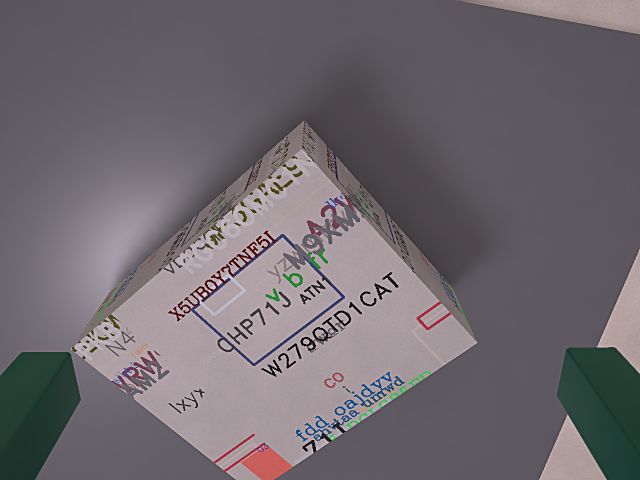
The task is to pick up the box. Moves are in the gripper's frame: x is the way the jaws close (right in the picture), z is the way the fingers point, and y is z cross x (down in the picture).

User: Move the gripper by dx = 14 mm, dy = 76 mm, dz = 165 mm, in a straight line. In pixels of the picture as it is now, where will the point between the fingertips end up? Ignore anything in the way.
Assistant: [347, 291]

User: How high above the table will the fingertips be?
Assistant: -7 mm

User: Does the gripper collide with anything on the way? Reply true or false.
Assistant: true
